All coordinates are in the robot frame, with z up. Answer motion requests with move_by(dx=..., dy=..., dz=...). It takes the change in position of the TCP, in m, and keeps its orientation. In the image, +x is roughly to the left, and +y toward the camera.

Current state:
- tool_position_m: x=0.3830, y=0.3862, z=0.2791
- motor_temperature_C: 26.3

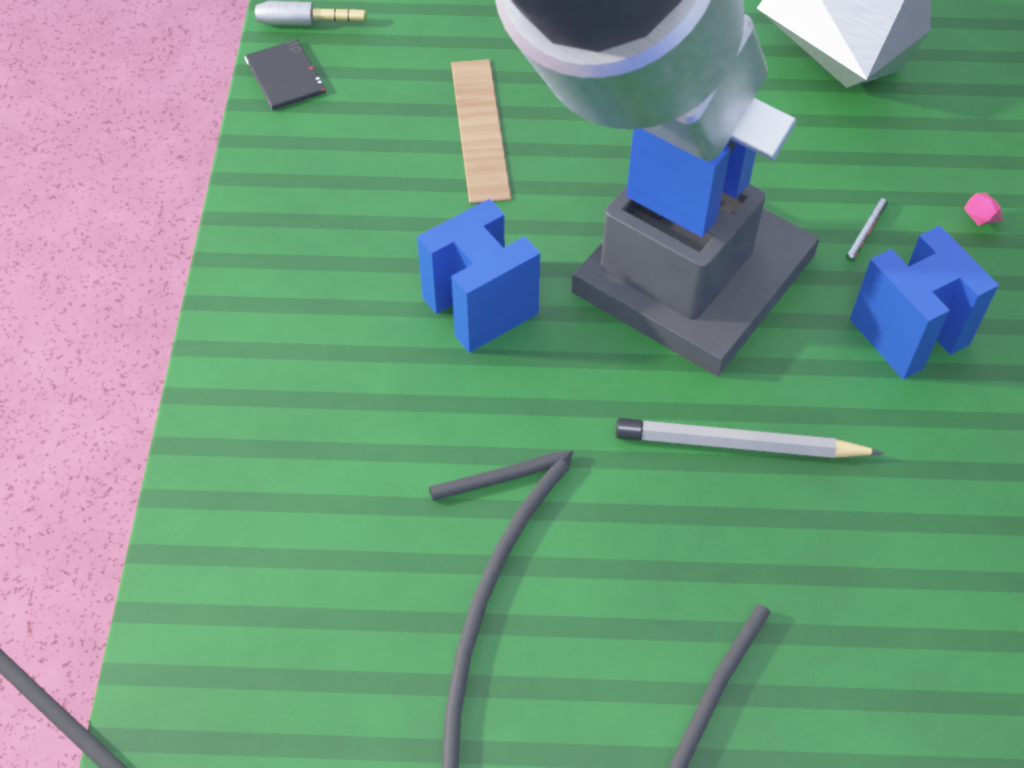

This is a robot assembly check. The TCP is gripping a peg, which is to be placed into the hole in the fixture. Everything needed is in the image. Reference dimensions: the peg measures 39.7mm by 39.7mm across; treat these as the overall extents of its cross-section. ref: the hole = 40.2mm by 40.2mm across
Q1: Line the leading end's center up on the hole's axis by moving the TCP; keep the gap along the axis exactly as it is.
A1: move_by(dx=0.0000, dy=0.0002, dz=0.0000)
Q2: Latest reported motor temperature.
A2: 26.3 C
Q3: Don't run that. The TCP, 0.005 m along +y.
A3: move_by(dx=0.0000, dy=0.0050, dz=0.0000)
